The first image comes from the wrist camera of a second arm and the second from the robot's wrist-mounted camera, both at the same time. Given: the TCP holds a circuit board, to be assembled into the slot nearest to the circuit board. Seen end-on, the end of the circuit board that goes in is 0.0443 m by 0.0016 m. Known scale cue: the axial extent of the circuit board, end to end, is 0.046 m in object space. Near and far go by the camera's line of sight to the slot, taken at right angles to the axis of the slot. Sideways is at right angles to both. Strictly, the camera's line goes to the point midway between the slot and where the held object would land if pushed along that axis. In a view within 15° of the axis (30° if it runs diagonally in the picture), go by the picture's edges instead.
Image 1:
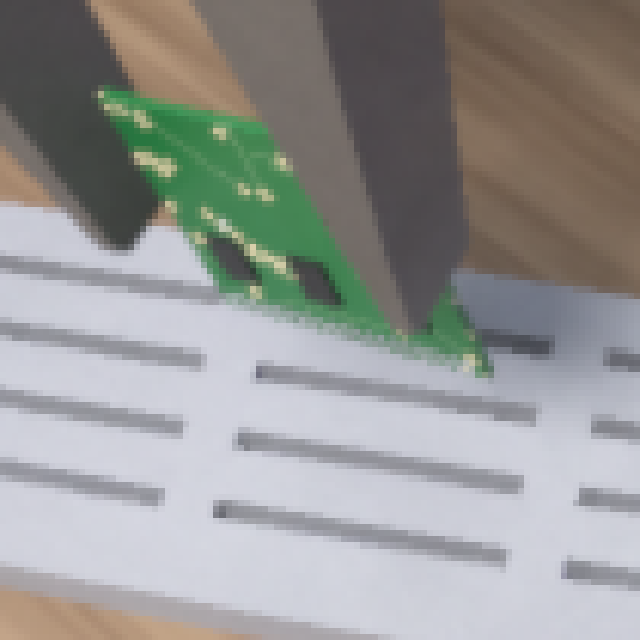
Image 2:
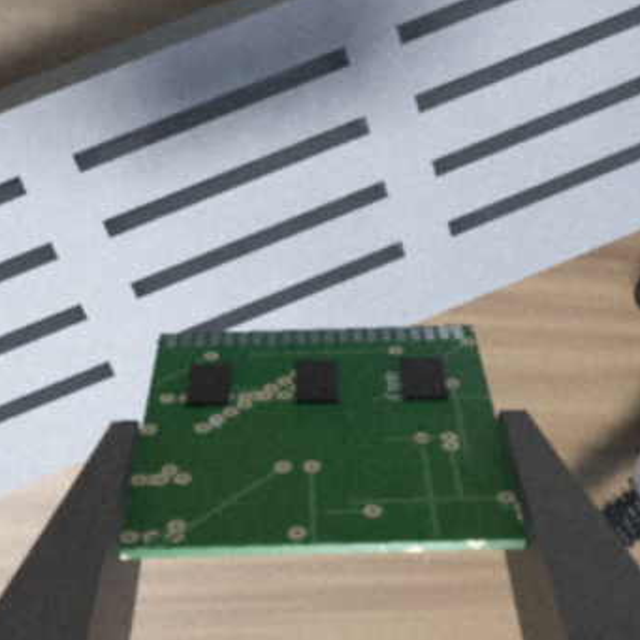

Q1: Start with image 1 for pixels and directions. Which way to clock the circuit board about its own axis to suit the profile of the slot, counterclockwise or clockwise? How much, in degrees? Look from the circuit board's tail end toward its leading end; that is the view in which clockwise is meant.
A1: Counterclockwise, 15°

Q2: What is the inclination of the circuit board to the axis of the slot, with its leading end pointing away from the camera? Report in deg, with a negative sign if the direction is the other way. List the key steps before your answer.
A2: Leading end at [356, 337]
30 mm back along its center line: [279, 201]
If it were straight, that would be at [331, 217]
The difference has a component of 30.9 px away from the camera
At about 6.54 px/mm, that's 30.9 / 6.54 = 4.7 mm
Its tail end leans asin(4.7 / 30) = 9° that way, so its leading end points toward the camera
Answer: -9

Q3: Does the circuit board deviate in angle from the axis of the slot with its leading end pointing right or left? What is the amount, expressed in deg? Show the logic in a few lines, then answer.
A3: Leading end at [356, 337]
30 mm back along its center line: [279, 201]
If it were straight, that would be at [331, 217]
The difference has a component of 48.2 px left
At about 7.96 px/mm, that's 48.2 / 7.96 = 6.1 mm
Its tail end leans asin(6.1 / 30) = 12° that way, so its leading end points right
Answer: Right, 12°

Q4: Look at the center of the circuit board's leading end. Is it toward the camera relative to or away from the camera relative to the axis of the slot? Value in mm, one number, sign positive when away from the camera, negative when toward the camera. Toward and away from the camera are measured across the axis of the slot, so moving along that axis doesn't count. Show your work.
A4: Image 1: leading end at [356, 337], slot at [376, 462]
Image 2: leading end at [315, 333], slot at [260, 239]
Let g be the gap along the axis, d the offset away from image 1's camera, and s the offset to the right in image 1
s ≈ 0.9 mm
In image 1 it looks 17.4 mm out along the axis: 0.45 g + 0.89 d = 17.4
In image 2 it looks 15.3 mm out along the axis: 0.48 g - 0.84 d - 0.25 s = 15.3
Solving: g = 35.3 mm, d = 1.7 mm
Answer: 1.7

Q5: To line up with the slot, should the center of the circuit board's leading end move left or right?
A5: Left
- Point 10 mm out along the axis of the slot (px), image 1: [370, 432]
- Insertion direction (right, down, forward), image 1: [-0.02, 0.47, 0.88]
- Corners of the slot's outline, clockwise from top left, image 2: [129, 283], [384, 179], [389, 196], [137, 299]
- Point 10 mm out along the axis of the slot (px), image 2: [275, 265]
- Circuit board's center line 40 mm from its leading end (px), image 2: [321, 516]
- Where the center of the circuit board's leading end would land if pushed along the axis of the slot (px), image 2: [258, 229]
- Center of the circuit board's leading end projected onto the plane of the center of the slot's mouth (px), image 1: [380, 451]

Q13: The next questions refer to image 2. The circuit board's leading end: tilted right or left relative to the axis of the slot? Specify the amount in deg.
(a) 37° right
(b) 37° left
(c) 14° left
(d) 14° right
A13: d
